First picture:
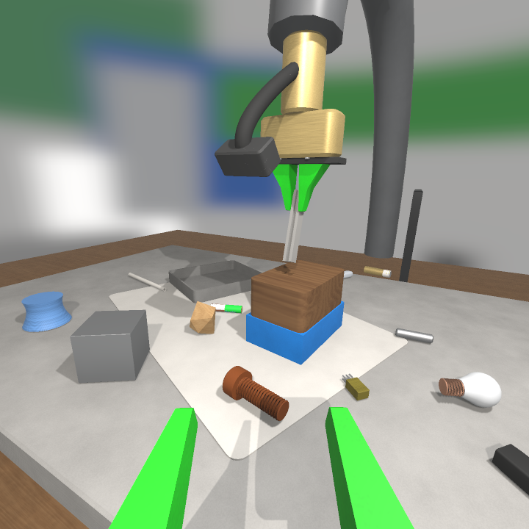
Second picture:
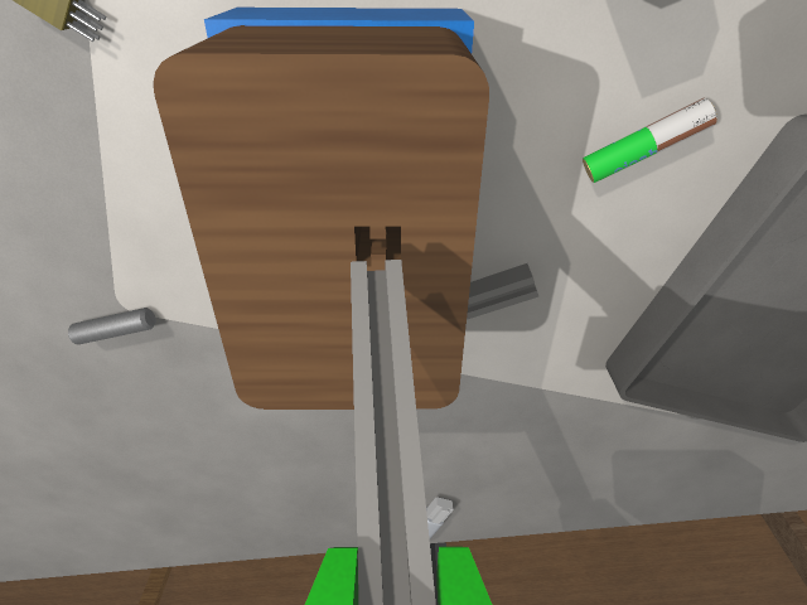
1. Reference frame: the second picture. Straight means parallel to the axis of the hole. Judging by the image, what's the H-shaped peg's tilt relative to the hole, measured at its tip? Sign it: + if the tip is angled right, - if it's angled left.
-6°

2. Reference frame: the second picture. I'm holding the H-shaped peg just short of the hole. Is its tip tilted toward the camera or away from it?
Toward the camera.
